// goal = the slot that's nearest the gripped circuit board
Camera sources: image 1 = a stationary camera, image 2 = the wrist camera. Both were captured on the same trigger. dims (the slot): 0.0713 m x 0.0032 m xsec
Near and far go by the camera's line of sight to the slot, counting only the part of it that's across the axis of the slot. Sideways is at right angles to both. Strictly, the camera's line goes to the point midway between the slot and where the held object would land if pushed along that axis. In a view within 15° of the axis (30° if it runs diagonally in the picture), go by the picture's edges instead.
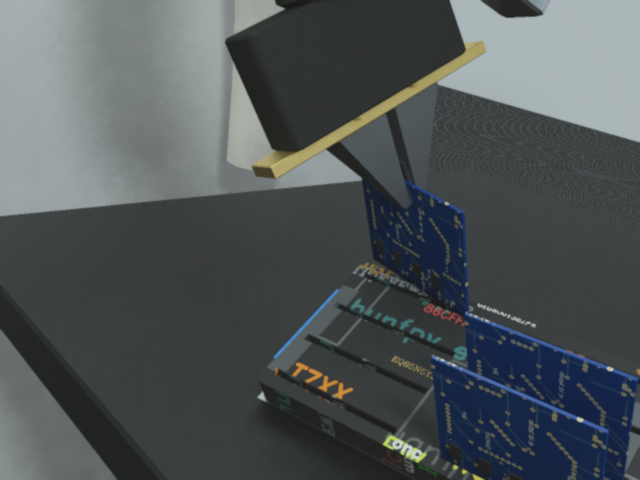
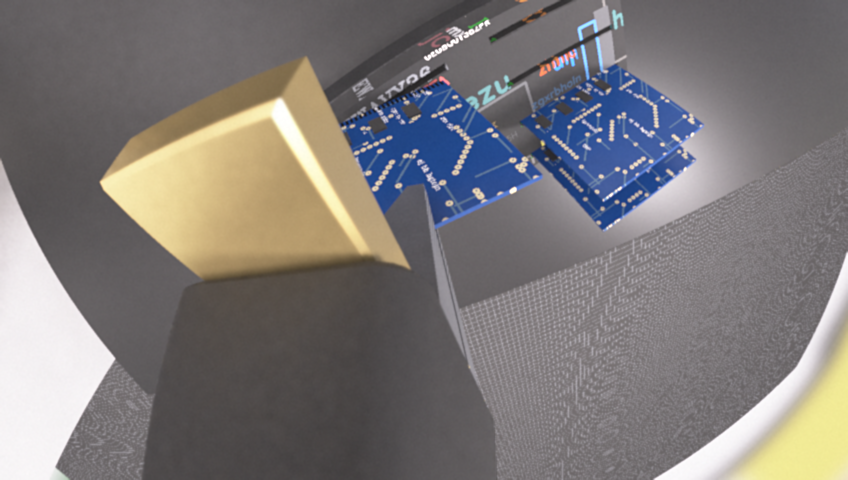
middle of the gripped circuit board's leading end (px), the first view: (418, 287)
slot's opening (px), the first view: (419, 295)
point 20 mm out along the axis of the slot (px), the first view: (416, 268)
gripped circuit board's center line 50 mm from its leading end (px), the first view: (411, 214)
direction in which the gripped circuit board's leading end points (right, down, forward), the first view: [0.15, 0.75, 0.64]
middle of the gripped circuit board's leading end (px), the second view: (366, 112)
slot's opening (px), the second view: (374, 113)
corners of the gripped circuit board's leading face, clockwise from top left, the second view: (292, 147), (439, 80), (440, 84), (293, 150)
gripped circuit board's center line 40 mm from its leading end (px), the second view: (396, 166)
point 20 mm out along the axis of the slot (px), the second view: (388, 136)
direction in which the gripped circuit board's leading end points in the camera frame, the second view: [-0.37, -0.70, 0.61]
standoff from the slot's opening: 1.8 mm
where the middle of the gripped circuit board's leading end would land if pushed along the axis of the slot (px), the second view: (365, 111)
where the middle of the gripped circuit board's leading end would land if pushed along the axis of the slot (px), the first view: (419, 290)

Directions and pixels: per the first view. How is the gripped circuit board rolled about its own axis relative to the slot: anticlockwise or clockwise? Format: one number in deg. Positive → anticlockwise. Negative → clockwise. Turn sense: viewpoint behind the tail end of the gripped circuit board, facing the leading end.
-13

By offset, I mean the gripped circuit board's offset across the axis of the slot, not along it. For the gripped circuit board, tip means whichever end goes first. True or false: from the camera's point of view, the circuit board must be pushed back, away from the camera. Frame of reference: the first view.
False
